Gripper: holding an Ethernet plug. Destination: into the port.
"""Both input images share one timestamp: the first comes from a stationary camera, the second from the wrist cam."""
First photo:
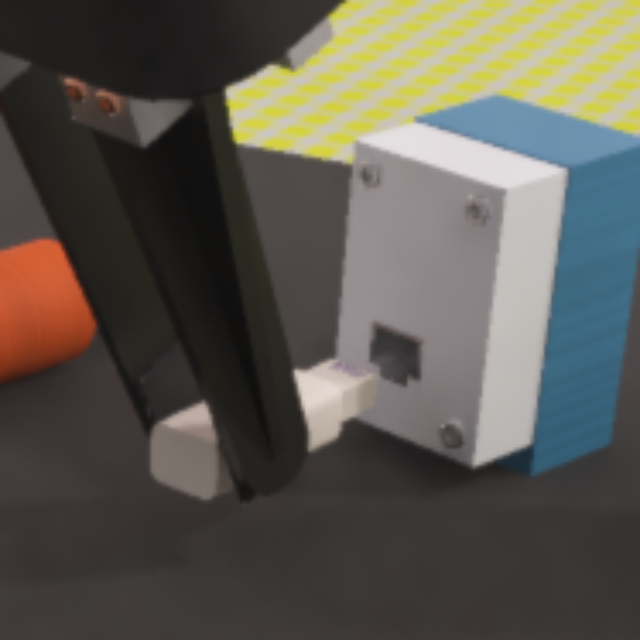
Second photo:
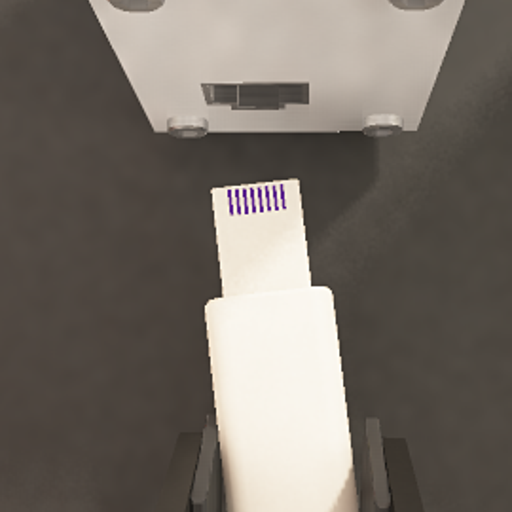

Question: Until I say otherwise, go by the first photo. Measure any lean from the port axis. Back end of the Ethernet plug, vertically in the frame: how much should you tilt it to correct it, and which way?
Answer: 3°, up
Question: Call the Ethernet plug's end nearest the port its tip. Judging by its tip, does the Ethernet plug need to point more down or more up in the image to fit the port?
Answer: down
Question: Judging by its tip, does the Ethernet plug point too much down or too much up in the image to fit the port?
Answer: up
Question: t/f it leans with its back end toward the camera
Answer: true
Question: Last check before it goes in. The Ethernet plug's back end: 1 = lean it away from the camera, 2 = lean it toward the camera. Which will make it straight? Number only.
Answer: 1
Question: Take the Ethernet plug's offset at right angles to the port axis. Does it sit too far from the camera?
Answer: Yes.
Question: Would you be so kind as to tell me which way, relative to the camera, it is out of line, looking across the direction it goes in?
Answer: Away from the camera
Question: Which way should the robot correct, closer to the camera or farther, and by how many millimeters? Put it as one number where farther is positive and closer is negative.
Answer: -2.2 mm
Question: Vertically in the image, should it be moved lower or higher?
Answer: Higher
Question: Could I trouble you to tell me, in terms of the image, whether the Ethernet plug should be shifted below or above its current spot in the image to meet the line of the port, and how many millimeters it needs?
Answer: Above, 3.1 mm
